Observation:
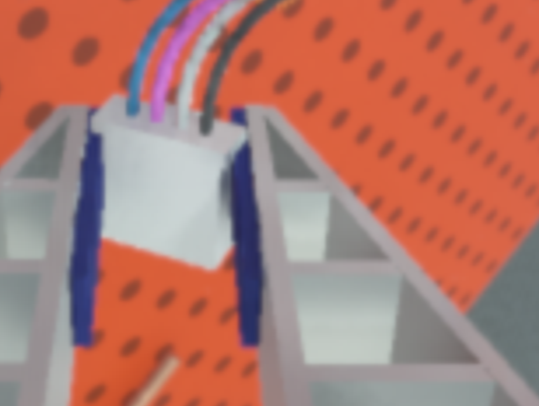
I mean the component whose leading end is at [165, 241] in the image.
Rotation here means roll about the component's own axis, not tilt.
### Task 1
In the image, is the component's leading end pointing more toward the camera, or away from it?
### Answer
Away
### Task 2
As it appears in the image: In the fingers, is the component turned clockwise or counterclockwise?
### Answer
Clockwise
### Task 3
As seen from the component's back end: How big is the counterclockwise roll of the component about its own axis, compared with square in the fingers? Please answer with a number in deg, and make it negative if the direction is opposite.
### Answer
-24.7
